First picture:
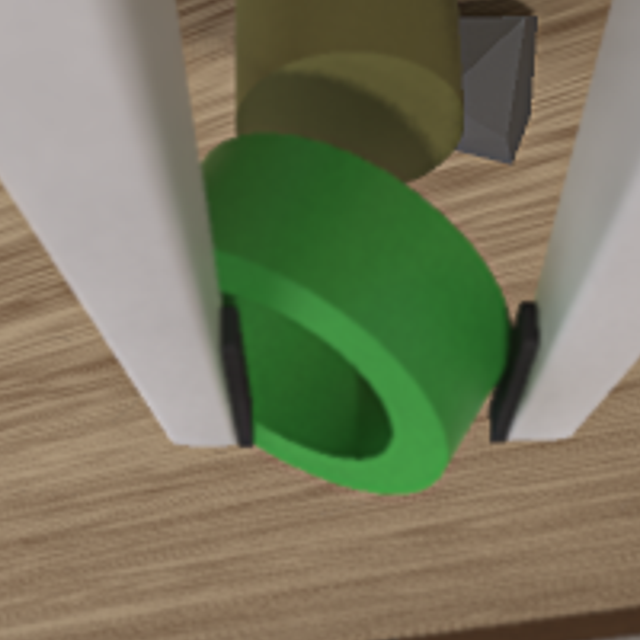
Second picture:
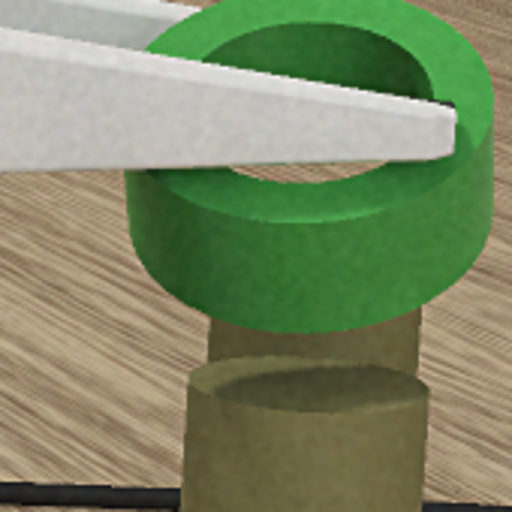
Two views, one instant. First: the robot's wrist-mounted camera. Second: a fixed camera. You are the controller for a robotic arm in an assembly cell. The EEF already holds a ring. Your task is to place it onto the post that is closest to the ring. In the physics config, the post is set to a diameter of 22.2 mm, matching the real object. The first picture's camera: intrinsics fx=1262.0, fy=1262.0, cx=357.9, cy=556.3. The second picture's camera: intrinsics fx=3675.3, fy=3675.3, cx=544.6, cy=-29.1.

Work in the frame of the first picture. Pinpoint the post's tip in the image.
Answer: (350, 129)
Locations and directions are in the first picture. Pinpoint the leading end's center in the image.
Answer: (351, 272)
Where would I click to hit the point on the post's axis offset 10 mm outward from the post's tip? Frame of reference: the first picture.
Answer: (352, 220)
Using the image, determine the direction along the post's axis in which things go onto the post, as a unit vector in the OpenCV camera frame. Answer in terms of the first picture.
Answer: [-0.03, -0.96, 0.29]
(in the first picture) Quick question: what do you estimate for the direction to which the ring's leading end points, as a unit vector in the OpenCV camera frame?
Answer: [0.48, -0.81, 0.34]
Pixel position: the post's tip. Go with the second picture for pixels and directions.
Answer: (309, 383)
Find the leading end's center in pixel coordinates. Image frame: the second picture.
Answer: (311, 211)
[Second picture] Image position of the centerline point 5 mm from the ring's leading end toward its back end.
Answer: (309, 169)
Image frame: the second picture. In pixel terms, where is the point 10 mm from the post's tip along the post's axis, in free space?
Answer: (316, 276)
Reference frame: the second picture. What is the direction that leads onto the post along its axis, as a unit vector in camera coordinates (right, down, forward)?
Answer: [-0.07, 0.99, 0.12]
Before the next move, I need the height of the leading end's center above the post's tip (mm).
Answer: 16
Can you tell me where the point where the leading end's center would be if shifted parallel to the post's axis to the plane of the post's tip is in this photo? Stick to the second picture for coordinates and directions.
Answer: (300, 383)
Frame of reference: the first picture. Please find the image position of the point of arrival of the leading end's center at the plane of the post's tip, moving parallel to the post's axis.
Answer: (347, 123)
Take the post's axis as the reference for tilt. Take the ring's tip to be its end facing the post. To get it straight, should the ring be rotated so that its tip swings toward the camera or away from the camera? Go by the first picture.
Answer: Toward the camera
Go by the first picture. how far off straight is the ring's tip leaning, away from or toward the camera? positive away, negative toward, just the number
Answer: +6°
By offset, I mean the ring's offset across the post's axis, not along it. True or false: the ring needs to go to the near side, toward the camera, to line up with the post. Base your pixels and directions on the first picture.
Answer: False
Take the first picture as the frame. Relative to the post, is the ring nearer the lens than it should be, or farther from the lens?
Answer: Nearer
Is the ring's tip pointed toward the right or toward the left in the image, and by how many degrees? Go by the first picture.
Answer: Toward the right, 30°
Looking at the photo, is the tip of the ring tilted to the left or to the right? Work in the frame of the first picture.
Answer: To the right.
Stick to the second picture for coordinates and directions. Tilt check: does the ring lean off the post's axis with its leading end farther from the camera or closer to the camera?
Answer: Farther
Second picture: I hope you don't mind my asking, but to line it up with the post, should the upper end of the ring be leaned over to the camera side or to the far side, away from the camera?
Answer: Far side
